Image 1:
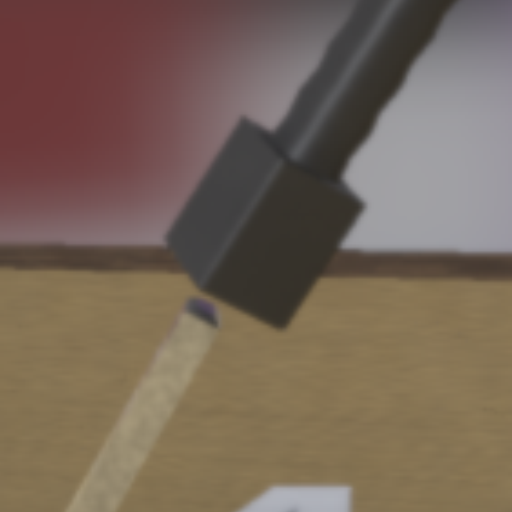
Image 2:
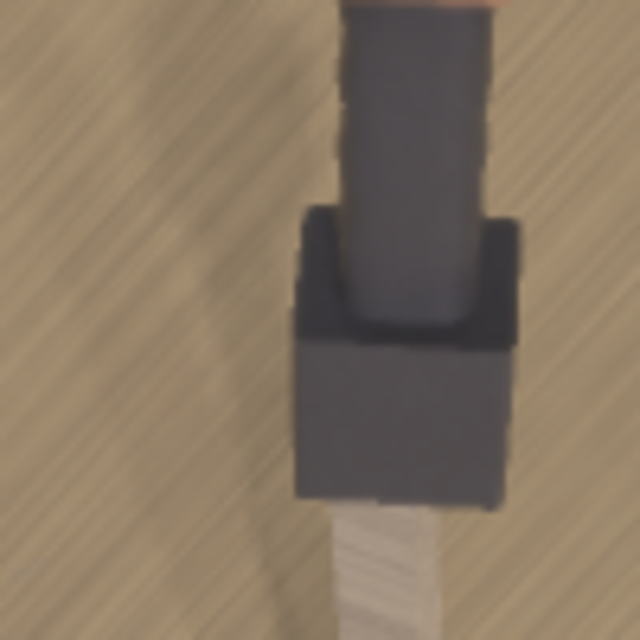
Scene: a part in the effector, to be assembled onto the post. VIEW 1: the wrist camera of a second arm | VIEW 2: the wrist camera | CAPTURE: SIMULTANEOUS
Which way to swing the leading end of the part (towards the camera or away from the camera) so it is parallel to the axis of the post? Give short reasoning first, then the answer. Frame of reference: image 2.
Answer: Leading end at [403, 441]
30 mm back along its center line: [415, 62]
If it were straight, that would be at [394, 81]
The difference has a component of 19.5 px away from the camera
At about 14.41 px/mm, that's 19.5 / 14.41 = 1.4 mm
Its rear end leans asin(1.4 / 30) = 3° that way, so its leading end points towards the camera
Answer: Away
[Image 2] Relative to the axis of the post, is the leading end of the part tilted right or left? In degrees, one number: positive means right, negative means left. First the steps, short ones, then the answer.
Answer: Leading end at [403, 441]
30 mm back along its center line: [415, 62]
If it were straight, that would be at [394, 81]
The difference has a component of 22.1 px right
At about 19.84 px/mm, that's 22.1 / 19.84 = 1.1 mm
Its rear end leans asin(1.1 / 30) = 2° that way, so its leading end points left
Answer: -2
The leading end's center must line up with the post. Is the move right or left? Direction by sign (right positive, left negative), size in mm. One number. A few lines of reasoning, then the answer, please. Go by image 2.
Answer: Leading end at [403, 441], post at [383, 463]
Gap along the axis ≈ 2.7 mm
Pushed straight on, it lands at [403, 468]
Its miss has a component of 20.0 px right
Scale that way ≈ 16.56 px/mm
Offset = 20.0 / 16.56 = 1.2 mm
Answer: -1.2
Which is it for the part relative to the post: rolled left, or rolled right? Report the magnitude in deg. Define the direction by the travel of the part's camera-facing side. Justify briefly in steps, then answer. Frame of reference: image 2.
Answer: Across its leading end, its midline runs from [299, 434] to [506, 447]
Matched to the post, that would run from [309, 406] to [497, 476]
So it's rolled about 22° right
Answer: 22 degrees right
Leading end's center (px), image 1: [222, 285]
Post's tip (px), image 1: [207, 306]
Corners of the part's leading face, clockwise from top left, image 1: [160, 238], [246, 281], [286, 334], [196, 290]
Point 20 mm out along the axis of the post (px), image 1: [311, 123]
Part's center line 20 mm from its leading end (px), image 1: [338, 107]
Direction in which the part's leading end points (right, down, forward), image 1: [-0.54, 0.83, 0.15]
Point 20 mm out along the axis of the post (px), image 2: [375, 243]
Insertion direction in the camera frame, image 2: [-0.03, 0.54, 0.84]
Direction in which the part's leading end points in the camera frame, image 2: [-0.06, 0.58, 0.81]
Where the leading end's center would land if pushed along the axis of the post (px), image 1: [208, 310]
